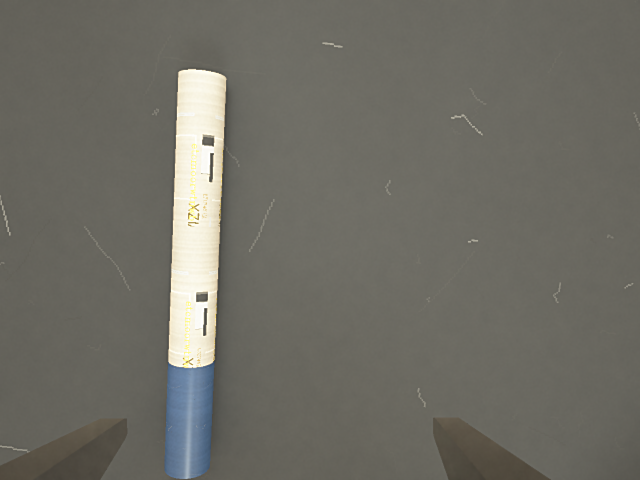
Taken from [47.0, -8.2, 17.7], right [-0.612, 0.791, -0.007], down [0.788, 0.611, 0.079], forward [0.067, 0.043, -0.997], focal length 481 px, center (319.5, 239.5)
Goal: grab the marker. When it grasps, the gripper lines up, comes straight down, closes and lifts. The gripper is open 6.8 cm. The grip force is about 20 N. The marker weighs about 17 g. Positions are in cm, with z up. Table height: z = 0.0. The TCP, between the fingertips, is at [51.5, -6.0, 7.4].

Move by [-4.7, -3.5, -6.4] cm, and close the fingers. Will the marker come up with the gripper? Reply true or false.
false

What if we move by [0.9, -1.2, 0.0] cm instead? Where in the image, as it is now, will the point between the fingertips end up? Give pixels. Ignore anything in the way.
[213, 424]

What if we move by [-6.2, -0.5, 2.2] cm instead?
[466, 184]

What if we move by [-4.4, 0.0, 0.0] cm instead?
[402, 271]
